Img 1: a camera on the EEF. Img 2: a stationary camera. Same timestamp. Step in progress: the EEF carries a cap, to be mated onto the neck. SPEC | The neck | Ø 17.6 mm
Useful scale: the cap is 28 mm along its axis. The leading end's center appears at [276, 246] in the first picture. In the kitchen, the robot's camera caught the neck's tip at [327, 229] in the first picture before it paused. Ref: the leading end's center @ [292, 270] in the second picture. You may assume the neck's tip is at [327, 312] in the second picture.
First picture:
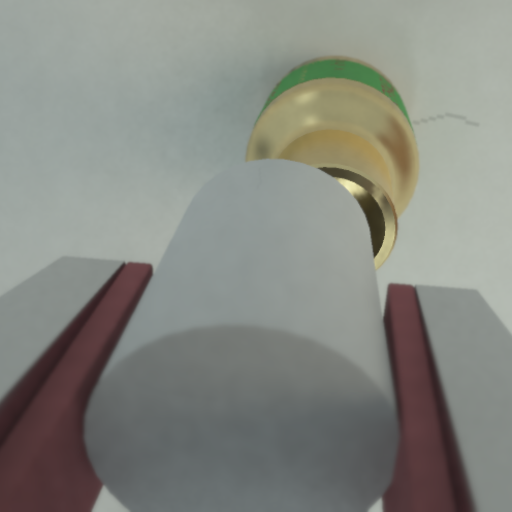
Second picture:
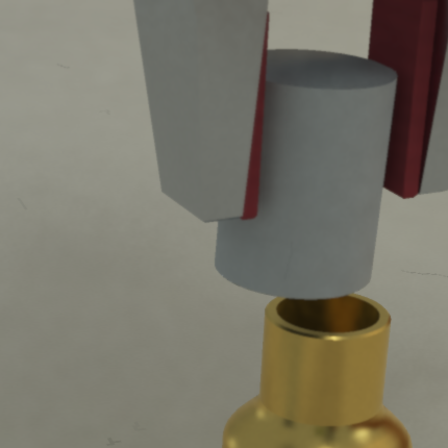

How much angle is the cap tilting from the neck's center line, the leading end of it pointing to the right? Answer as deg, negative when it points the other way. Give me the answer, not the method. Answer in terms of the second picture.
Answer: -2
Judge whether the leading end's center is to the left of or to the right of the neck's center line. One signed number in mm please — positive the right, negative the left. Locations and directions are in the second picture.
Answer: -5.3
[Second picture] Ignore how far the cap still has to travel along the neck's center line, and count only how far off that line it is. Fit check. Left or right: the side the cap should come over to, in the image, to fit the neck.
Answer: Right
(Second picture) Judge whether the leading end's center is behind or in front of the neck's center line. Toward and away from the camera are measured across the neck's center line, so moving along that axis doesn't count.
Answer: In front
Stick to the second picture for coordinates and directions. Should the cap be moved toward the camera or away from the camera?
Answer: away from the camera
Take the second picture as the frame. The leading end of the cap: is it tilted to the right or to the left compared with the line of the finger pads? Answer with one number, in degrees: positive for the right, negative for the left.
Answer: -2
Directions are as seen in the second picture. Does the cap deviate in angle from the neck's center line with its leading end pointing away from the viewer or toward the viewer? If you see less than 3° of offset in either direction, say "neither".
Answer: neither
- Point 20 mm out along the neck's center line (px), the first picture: [320, 331]
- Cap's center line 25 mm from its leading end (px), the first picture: [248, 417]
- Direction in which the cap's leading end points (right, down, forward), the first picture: [0.00, -0.43, 0.90]
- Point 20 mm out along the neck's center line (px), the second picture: [339, 174]
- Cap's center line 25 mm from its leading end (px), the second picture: [311, 91]
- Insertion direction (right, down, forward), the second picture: [-0.02, 0.90, 0.43]
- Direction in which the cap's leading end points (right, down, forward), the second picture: [-0.05, 0.91, 0.42]
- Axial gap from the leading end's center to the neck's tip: 6.6 mm
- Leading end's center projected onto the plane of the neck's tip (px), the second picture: [289, 315]
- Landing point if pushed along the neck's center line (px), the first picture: [282, 219]
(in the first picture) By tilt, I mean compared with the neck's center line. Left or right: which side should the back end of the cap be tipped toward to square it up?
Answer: Left
